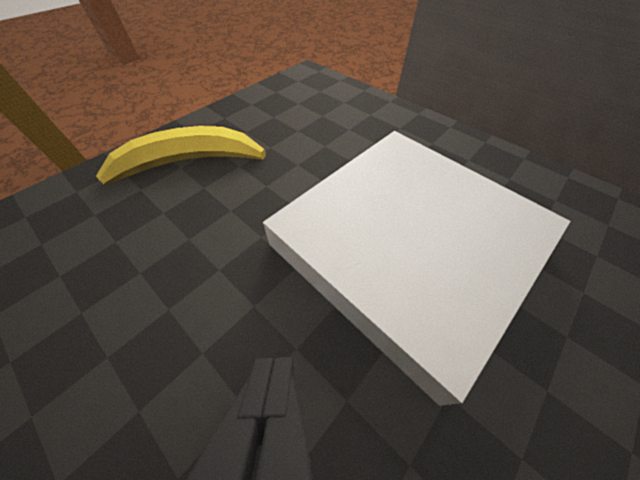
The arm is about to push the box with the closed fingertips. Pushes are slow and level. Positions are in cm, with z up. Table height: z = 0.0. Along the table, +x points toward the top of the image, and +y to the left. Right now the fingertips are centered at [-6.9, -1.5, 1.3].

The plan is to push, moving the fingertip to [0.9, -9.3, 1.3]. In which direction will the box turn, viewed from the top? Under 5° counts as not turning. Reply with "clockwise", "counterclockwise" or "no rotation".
no rotation

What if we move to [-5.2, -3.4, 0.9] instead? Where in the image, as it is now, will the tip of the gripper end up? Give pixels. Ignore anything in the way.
[312, 337]

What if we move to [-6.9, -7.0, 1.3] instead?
[379, 369]
